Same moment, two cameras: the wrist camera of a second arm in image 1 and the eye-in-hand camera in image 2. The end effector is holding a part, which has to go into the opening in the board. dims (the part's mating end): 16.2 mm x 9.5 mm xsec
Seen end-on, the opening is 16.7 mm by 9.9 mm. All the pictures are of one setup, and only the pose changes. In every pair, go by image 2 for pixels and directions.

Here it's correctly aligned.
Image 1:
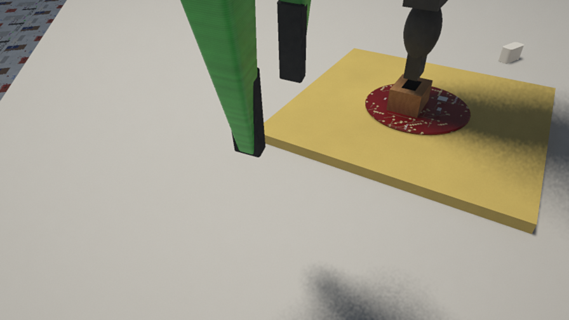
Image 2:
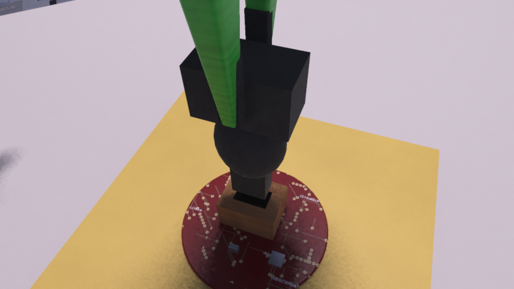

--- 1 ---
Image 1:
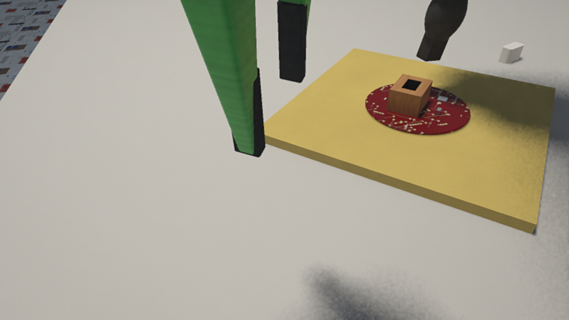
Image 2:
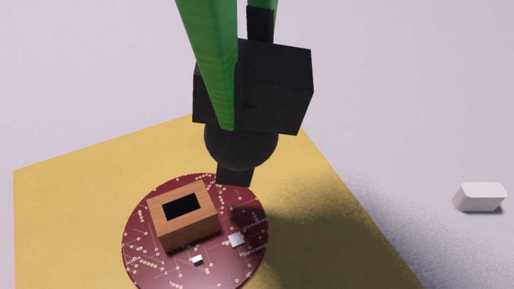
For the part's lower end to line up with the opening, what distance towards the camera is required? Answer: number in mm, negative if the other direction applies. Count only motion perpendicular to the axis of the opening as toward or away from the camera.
+2.5
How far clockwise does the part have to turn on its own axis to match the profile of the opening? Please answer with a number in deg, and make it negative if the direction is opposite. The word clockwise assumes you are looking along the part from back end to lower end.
-27
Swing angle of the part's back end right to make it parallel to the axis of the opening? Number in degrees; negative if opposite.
-8
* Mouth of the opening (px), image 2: (181, 206)
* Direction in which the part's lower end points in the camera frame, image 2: [-0.16, 0.59, 0.79]
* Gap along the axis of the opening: 10.0 mm

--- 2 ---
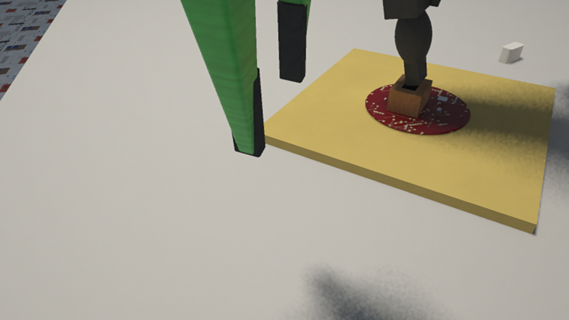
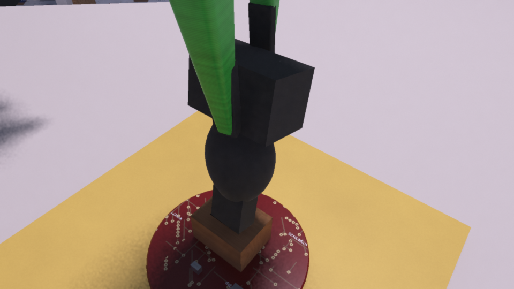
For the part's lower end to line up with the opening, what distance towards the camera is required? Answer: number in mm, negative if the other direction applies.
-3.3
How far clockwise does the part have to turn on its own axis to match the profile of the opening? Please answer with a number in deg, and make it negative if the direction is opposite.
-4
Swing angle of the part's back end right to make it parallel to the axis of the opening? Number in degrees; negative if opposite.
-7
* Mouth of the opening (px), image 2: (231, 216)
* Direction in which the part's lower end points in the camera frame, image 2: [-0.12, 0.85, 0.51]
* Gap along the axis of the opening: 2.6 mm

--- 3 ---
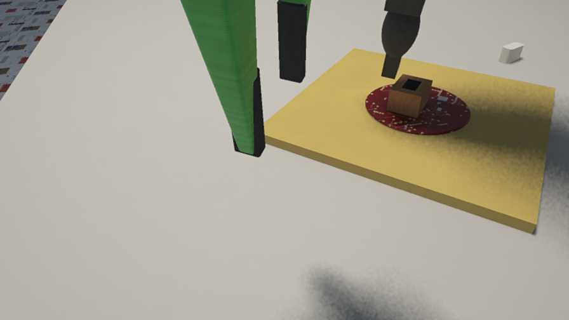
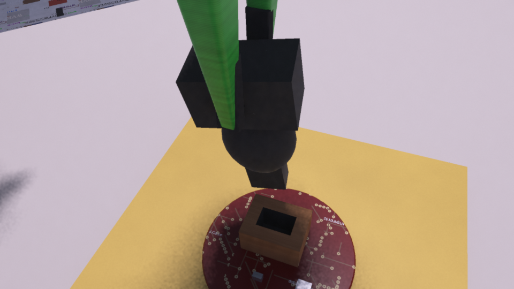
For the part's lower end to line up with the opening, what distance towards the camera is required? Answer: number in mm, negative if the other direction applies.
+16.2
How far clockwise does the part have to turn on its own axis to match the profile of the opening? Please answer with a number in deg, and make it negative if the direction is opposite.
+10
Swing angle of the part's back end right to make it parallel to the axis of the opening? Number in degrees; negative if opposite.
+8
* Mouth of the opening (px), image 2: (276, 220)
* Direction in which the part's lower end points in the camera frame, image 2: [0.17, 0.61, 0.77]
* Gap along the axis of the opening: 9.4 mm
